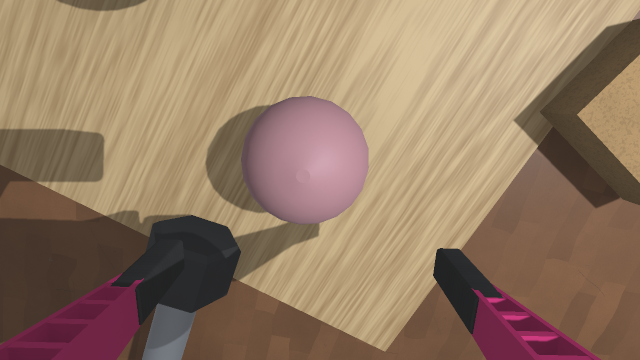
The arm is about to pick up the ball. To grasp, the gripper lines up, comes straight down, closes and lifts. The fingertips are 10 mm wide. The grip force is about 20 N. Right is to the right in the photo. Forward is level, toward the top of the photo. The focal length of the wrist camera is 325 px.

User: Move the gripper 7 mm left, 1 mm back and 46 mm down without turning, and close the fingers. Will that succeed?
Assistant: No.
